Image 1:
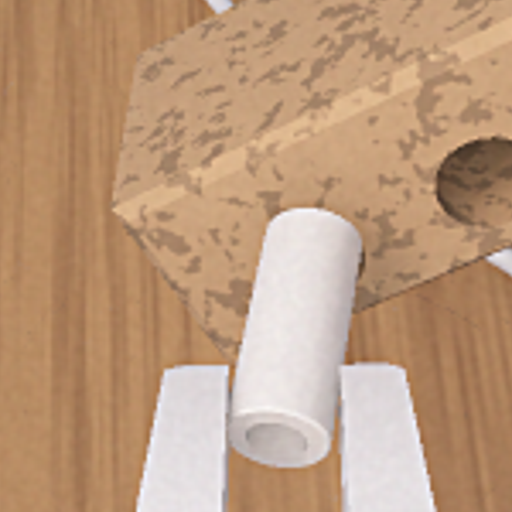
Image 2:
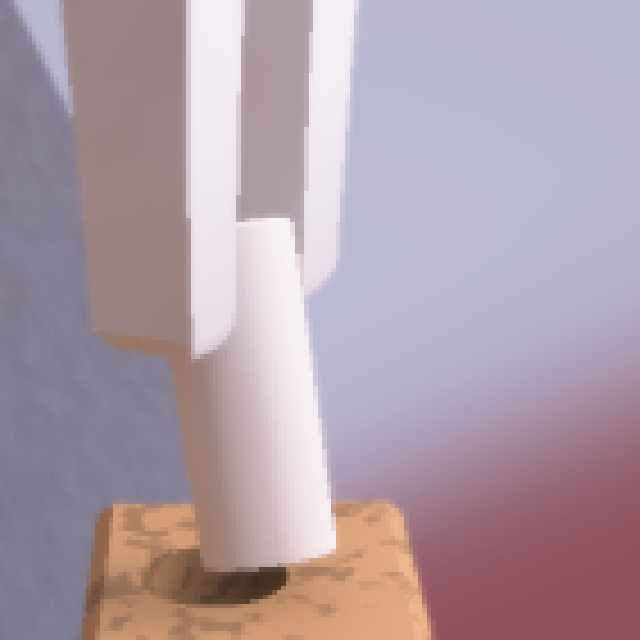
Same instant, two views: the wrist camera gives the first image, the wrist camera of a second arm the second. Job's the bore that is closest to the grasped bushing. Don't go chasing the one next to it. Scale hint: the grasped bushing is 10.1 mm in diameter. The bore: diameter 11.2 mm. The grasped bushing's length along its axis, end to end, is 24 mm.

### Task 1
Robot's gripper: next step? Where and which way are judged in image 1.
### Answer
Swing the grasped bushing's back end 10° right and 14° closer to the camera, pivoting on its tip. Move the grasped bushing 4.7 mm farther from the camera. Then push it straight in.
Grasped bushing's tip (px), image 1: [313, 240]
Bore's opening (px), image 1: [313, 261]
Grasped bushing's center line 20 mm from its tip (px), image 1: [283, 402]
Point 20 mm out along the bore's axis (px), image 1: [318, 389]
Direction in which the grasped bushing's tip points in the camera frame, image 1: [0.16, -0.72, 0.68]
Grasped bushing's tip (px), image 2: [269, 556]
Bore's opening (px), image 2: [214, 575]
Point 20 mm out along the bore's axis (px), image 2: [209, 318]
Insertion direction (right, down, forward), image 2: [0.00, 0.90, 0.44]
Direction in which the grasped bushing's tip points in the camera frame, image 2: [0.14, 0.97, 0.19]
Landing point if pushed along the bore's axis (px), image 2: [269, 586]
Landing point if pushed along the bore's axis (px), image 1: [313, 226]
